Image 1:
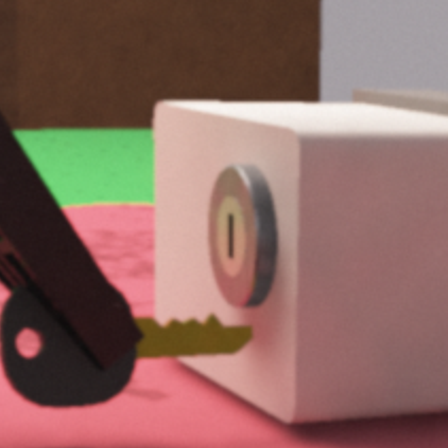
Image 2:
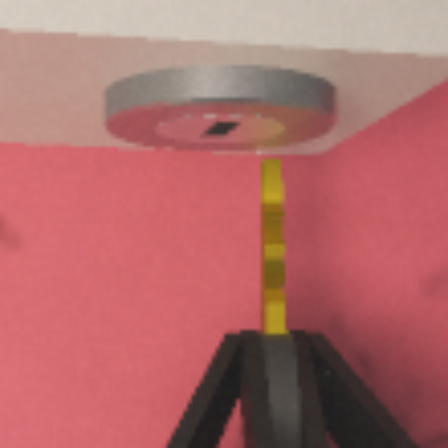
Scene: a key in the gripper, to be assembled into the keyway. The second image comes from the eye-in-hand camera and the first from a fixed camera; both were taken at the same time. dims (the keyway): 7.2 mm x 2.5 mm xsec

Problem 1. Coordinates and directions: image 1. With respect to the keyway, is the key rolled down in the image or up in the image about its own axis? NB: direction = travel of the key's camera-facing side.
up
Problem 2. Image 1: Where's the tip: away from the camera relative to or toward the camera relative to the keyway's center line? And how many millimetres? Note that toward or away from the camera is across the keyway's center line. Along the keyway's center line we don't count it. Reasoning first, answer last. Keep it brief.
Image 1: tip at (250, 332), keyway at (231, 236)
Image 2: tip at (271, 161), keyway at (220, 129)
Let g be the gap along the axis, d the offset away from image 1's camera, and s the offset downward in image 1
s ≈ 15.2 mm
In image 1 it looks -2.5 mm out along the axis: 0.94 g + 0.34 d - 0.01 s = -2.5
In image 2 it looks 5.6 mm across the axis (right is positive): -0.99 d - 0.1 s = 5.6
Solving: g = 0.1 mm, d = -7.2 mm
Final answer: 7.2 mm toward
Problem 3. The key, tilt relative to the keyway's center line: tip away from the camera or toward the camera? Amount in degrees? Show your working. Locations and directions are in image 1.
If it were straight, the key would be seen about 69° from end-on
It's seen about 69° from end-on
Its back end leans 69 - 69 = 0°
Final answer: 0 deg
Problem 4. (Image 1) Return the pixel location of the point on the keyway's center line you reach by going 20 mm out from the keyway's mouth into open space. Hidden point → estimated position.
(108, 239)
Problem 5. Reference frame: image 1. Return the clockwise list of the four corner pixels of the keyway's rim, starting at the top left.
(228, 212), (233, 214), (233, 259), (228, 257)
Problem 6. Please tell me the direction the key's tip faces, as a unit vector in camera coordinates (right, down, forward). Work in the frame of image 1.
[0.89, -0.08, 0.45]
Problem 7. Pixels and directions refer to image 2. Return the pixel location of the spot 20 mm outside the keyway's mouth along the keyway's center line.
(221, 332)
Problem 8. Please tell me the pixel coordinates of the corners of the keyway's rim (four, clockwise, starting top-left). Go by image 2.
(198, 136), (217, 120), (242, 121), (222, 137)
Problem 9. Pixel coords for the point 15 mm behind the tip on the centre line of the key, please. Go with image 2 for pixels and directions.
(273, 298)
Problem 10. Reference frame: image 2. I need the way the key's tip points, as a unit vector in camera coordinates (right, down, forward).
[0.00, -0.99, 0.15]
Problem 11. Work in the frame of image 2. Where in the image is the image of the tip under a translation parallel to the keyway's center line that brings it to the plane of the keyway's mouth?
(271, 159)
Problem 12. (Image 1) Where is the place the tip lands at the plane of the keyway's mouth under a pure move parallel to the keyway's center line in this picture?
(251, 331)
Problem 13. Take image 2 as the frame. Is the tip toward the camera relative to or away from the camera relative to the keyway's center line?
away
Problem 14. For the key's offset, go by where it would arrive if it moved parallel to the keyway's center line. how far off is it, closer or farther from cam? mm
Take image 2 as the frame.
farther, 15.9 mm
